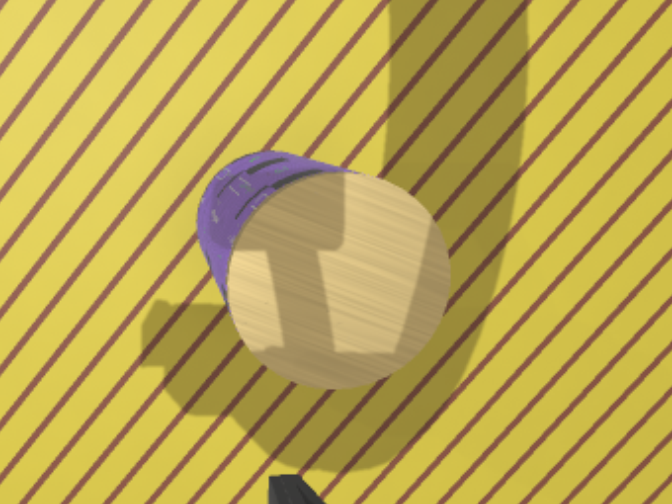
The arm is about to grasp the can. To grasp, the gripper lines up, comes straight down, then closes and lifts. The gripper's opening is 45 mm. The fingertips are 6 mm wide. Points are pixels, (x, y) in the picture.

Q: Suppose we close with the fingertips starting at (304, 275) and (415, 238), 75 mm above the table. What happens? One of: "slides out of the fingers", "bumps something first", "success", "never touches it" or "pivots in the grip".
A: bumps something first
